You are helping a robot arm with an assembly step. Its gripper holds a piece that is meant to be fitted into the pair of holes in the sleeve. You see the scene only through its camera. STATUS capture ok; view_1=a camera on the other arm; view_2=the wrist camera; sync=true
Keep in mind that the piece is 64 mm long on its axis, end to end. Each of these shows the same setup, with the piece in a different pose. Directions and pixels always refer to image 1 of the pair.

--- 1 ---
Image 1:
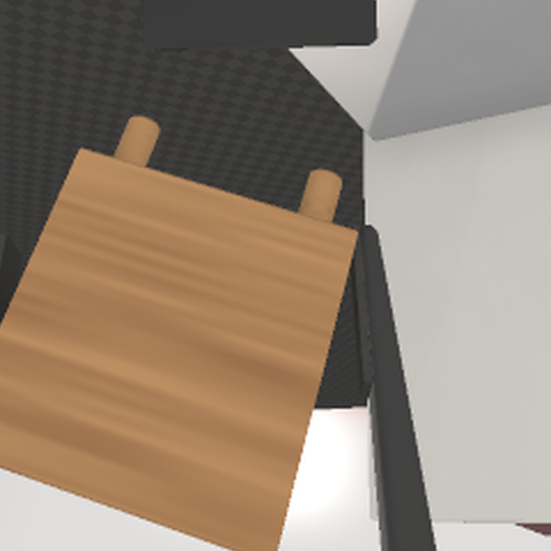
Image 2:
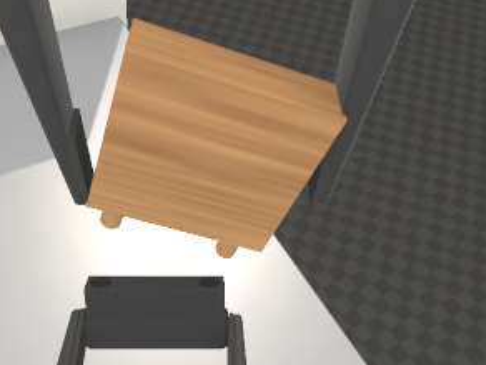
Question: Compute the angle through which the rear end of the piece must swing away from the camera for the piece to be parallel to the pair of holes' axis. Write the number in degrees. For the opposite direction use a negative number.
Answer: 25.2
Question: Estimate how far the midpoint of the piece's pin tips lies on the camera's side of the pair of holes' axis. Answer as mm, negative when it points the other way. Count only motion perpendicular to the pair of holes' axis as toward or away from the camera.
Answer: 7.7
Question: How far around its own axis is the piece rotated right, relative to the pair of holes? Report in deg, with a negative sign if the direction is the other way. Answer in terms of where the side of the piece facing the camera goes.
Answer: 0.0

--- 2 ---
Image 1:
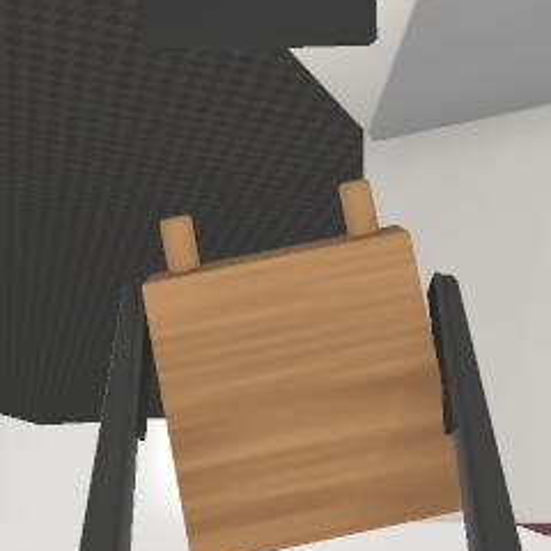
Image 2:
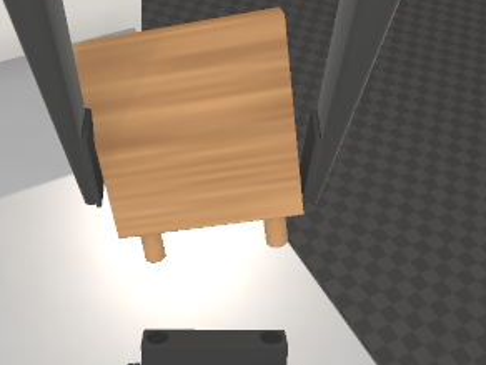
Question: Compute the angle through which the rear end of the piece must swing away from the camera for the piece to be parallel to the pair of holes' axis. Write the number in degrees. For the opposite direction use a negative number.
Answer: 1.1
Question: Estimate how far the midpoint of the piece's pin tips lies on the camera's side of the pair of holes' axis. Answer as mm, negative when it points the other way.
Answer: 0.0
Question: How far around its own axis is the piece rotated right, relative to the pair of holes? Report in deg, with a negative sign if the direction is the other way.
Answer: 2.8

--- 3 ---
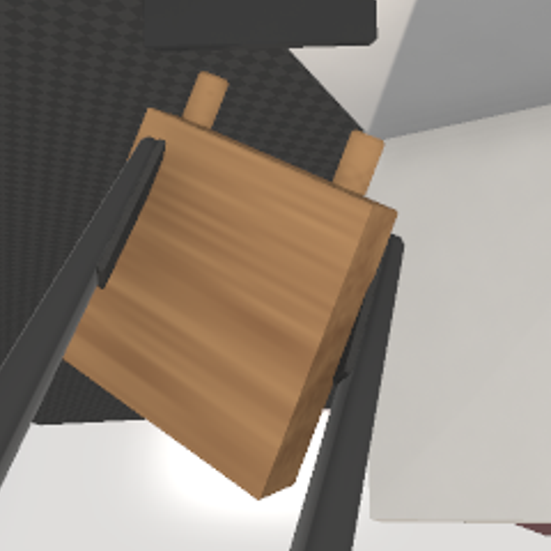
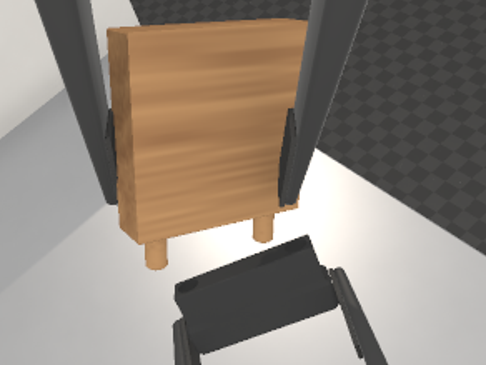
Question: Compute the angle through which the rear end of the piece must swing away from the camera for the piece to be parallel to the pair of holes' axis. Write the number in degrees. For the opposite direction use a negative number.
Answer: -1.3
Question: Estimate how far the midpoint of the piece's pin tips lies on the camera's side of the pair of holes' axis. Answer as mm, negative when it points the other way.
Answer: 8.1
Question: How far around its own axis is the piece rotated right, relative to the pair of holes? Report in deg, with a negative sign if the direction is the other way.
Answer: -29.5

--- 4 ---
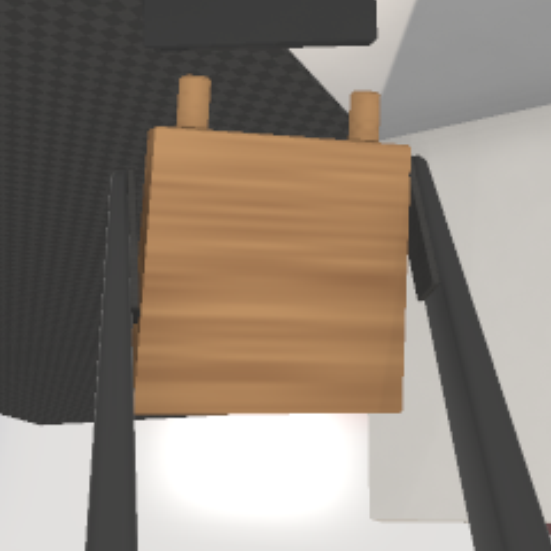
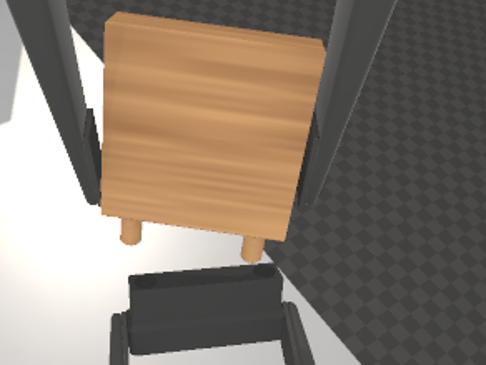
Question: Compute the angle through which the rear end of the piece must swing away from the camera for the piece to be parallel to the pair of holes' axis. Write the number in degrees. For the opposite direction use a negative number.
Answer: 4.0
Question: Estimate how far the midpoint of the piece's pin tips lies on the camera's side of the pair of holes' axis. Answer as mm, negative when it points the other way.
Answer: -3.6
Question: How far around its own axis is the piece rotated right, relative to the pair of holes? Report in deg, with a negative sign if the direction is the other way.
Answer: 15.6
